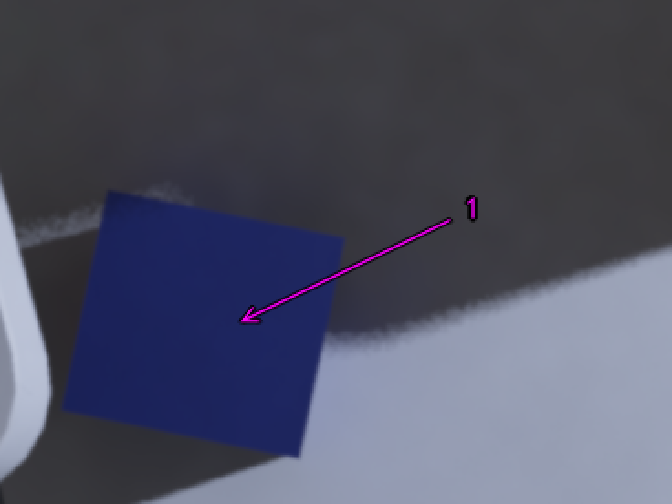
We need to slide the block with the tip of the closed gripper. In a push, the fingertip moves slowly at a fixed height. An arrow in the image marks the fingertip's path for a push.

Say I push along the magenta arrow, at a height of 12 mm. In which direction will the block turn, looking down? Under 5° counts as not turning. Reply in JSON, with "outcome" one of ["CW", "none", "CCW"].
{"outcome": "CCW"}
